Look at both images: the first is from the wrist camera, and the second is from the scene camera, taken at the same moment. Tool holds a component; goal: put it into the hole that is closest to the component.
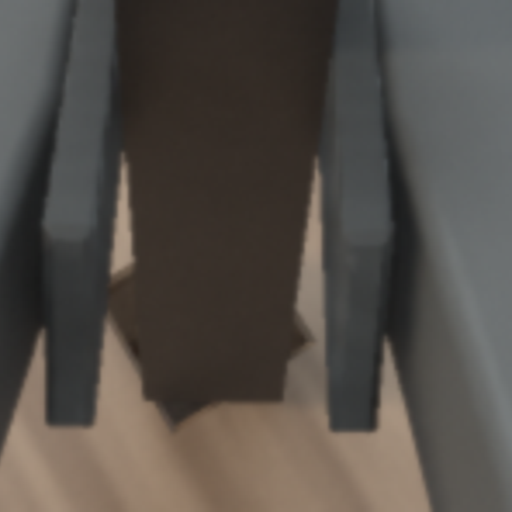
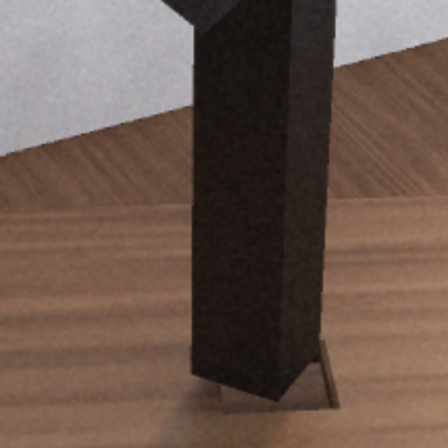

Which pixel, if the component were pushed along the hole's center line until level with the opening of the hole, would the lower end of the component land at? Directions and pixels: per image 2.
(255,376)
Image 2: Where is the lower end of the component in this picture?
(255,366)
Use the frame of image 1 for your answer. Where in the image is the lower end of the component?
(215,333)
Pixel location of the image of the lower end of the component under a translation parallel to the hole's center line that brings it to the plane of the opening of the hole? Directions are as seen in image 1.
(215,338)
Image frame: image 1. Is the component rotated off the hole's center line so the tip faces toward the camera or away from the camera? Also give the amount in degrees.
0°
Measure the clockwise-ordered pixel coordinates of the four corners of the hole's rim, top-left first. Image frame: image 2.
(214,347), (320,342), (335,406), (225,411)
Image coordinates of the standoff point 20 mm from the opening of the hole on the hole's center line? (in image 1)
(203,234)
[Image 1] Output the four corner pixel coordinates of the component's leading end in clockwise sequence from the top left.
(156,270), (278,273), (276,398), (149,396)
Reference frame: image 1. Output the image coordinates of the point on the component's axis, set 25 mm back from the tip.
(218,230)
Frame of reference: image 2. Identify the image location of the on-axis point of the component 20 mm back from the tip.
(259,219)
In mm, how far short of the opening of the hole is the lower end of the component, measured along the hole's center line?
1.5 mm
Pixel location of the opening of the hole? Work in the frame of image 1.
(202,315)
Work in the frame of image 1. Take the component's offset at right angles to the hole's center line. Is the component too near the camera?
Yes
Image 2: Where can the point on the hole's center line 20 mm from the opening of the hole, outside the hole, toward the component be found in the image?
(279,230)
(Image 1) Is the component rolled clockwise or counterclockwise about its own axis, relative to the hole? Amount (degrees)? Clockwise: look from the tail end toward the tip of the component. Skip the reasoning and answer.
Clockwise, 33°
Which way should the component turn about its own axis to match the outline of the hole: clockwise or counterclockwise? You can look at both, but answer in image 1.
Counterclockwise
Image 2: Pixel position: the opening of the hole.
(273,376)
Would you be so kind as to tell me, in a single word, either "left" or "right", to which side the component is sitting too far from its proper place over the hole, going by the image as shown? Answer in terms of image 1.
right
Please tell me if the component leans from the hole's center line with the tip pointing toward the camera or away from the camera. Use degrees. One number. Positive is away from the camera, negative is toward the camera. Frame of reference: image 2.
0
